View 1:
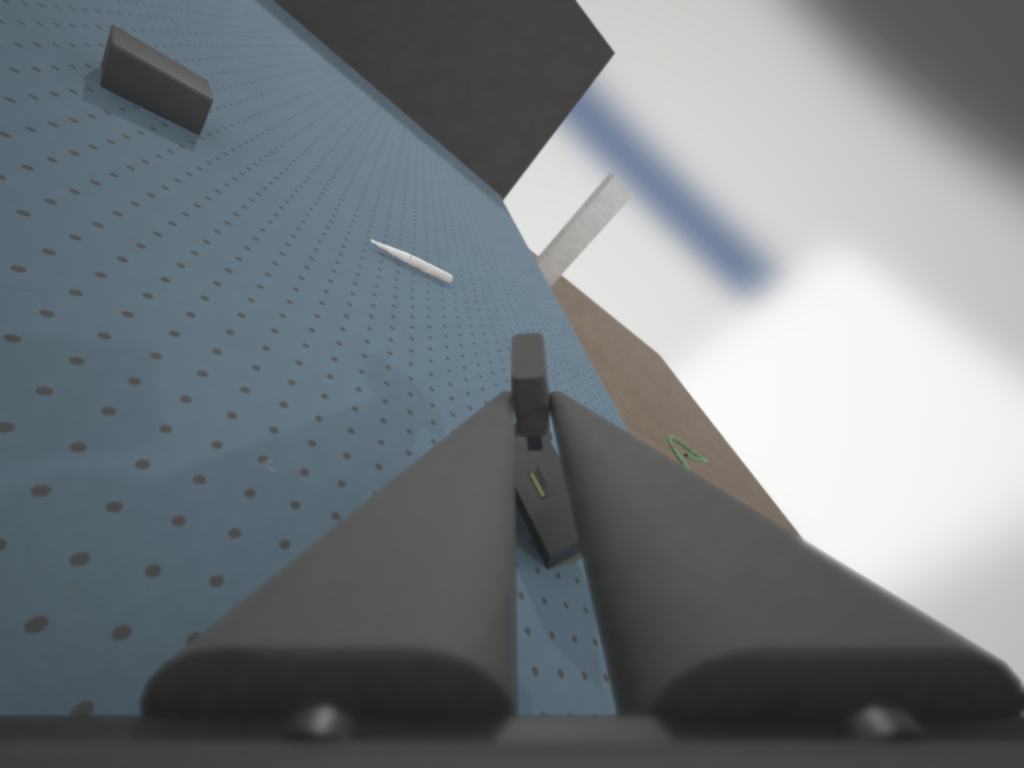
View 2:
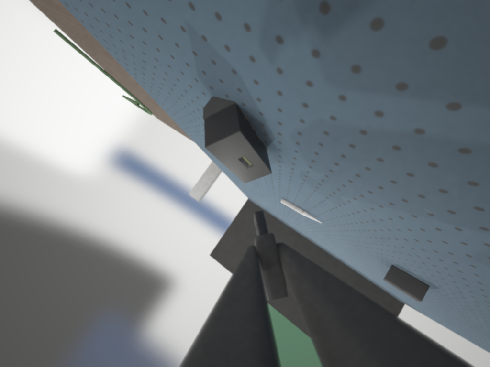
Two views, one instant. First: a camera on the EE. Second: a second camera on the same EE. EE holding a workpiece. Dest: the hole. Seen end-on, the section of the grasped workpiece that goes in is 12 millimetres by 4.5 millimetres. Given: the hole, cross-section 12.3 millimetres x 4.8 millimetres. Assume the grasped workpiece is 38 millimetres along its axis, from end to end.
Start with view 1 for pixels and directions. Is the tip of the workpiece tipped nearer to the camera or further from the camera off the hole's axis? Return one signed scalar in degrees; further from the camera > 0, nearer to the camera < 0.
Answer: -1
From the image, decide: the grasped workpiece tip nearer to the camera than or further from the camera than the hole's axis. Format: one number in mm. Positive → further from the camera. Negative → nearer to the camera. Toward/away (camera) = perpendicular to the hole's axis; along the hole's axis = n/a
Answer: 3.0
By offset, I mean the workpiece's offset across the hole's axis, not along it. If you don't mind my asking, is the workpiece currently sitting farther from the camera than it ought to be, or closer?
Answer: farther
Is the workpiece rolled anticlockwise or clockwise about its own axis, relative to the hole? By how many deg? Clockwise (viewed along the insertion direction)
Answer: 25° clockwise
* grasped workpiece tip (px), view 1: (534, 433)
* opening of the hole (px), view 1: (539, 482)
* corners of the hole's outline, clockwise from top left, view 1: (526, 471), (537, 466), (553, 494), (541, 500)
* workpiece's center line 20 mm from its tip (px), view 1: (531, 397)
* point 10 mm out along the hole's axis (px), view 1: (540, 471)
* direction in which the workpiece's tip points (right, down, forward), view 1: [0.09, 0.59, 0.80]
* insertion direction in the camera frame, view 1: [0.03, 0.57, 0.82]
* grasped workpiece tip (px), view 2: (258, 215)
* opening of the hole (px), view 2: (246, 162)
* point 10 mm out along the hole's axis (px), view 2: (248, 177)
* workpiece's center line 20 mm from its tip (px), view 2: (267, 254)
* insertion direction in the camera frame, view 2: [-0.12, -0.85, 0.50]
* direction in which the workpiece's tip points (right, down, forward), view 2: [-0.18, -0.86, 0.48]
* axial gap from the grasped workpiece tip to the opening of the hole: 31.9 mm
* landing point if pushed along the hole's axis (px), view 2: (250, 165)
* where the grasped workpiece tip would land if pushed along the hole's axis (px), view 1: (533, 474)
